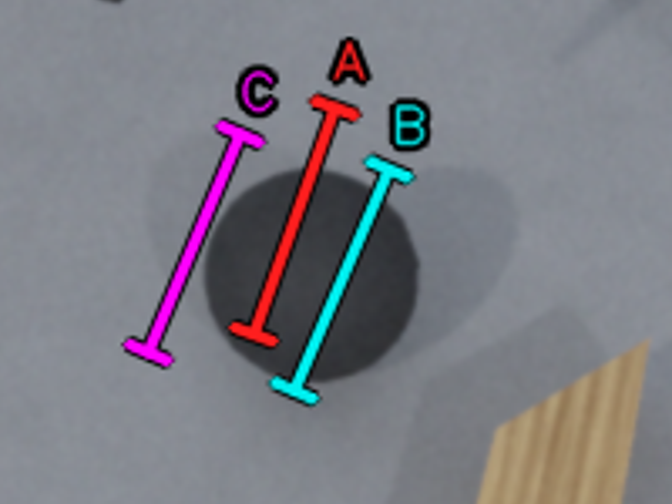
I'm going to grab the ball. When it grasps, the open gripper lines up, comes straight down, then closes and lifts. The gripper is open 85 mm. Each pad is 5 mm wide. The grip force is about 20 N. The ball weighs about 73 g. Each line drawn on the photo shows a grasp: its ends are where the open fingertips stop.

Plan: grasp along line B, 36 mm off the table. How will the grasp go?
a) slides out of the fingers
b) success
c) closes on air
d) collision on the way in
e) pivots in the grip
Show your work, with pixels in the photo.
Open fingertips: [294, 390] and [389, 169]
Way in: clear.
The fingers overlap it by 25 mm from their tips.
Width at the pads: 57 mm
Once gripped, the pads press on it about 20° from head-on.
Weight: about 73 g
Center of mass: [313, 276], 10 mm horizontally from the middle of where it's gripped
The pads can hold that.
Answer: b
